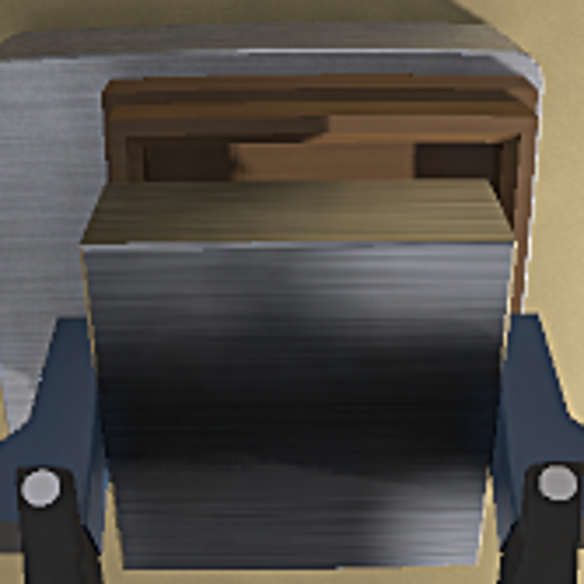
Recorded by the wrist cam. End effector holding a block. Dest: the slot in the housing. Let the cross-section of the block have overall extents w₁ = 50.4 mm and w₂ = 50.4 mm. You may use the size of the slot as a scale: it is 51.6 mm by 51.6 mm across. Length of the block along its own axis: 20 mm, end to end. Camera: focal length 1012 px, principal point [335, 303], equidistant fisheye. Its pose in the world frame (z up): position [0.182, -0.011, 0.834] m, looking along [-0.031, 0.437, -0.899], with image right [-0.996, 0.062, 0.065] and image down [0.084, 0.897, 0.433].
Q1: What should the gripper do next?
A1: Tilt the block's rear end 3° nearer to the camera, pivoting on its leading end. Move the block 0.43 cm to the right. Then push it straight in.
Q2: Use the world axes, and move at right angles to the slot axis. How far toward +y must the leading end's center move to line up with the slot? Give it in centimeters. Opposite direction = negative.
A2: -0.04
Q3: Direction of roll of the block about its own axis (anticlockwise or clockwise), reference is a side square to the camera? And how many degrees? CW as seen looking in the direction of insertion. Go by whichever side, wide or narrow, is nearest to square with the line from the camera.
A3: 1° clockwise
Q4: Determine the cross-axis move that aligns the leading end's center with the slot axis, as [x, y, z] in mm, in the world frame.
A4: [-4.3, -0.4, 0.0]
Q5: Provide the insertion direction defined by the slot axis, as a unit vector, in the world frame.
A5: [0.00, 0.00, -1.00]
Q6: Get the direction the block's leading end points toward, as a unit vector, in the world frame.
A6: [-0.02, -0.05, -1.00]
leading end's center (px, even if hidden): [297, 344]
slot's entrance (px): [324, 312]
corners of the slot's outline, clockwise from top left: [140, 150], [506, 146], [480, 450], [164, 459]
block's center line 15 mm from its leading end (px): [299, 404]
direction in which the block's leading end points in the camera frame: [-0.05, -0.48, 0.88]
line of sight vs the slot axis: 26°
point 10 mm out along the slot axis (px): [328, 344]
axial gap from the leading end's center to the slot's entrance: 0.87 cm
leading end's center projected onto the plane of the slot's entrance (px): [295, 317]
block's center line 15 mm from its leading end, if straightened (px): [301, 399]
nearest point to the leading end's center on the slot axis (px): [327, 340]
